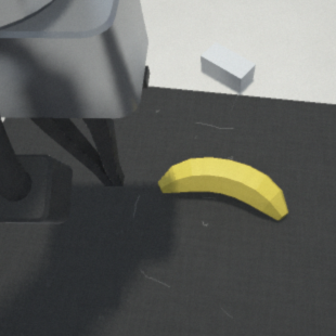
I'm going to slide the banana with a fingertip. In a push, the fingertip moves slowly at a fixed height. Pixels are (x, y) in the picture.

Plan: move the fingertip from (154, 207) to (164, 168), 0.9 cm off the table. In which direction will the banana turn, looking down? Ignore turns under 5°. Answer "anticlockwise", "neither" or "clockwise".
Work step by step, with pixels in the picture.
In the picture, it goes mostly up.
The center of mass is at (225, 181).
The push's line passes left of the center of mass.
Pushing up, left of the center of mass, turns it clockwise.
Answer: clockwise
